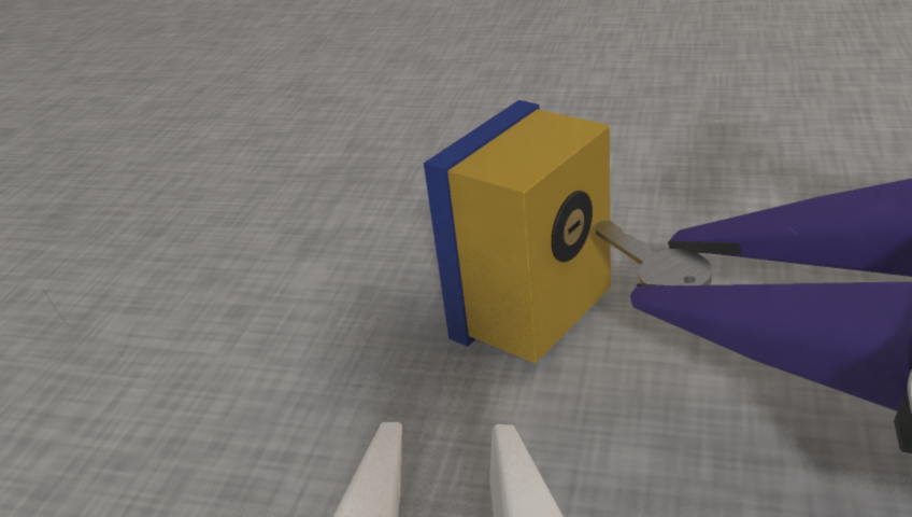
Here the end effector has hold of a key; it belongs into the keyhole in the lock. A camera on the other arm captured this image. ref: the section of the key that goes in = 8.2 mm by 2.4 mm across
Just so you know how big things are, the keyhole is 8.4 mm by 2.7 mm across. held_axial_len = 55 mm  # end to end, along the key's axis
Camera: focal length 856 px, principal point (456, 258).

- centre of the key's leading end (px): (599, 224)
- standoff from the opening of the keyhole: 4.7 mm
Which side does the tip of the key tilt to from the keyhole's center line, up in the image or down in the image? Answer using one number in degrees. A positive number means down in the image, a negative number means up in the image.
-12
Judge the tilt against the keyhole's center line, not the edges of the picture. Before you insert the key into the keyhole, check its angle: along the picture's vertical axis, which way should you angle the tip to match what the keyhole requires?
Down
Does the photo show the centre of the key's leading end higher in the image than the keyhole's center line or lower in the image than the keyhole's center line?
higher
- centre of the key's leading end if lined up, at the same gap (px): (584, 230)
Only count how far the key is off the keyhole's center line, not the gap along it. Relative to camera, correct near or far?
Near
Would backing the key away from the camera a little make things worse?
Yes
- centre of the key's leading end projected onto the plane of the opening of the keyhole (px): (588, 221)
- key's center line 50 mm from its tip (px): (689, 283)
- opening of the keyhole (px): (574, 227)
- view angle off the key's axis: 48°
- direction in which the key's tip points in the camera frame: [-0.50, -0.44, 0.75]
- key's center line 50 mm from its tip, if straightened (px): (722, 260)
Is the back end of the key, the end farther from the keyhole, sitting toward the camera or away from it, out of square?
Toward the camera
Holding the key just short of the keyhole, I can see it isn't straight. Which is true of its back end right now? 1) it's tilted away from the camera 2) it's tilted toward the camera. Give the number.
2
